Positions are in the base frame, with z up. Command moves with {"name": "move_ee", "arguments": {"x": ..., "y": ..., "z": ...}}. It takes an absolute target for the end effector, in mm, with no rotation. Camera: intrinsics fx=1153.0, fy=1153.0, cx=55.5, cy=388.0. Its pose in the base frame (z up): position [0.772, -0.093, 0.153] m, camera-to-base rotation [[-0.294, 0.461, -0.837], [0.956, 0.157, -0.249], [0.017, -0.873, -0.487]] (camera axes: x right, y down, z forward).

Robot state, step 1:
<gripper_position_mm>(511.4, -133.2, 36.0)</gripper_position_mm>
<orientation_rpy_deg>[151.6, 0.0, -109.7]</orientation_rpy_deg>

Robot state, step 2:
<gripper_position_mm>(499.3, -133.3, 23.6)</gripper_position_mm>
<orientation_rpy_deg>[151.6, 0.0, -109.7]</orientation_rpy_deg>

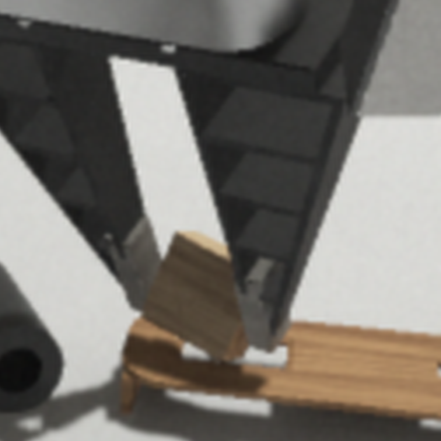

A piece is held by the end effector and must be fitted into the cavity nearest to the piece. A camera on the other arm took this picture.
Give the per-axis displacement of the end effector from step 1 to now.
(-12.1, -0.1, -12.4)

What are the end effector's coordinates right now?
(499.3, -133.3, 23.6)
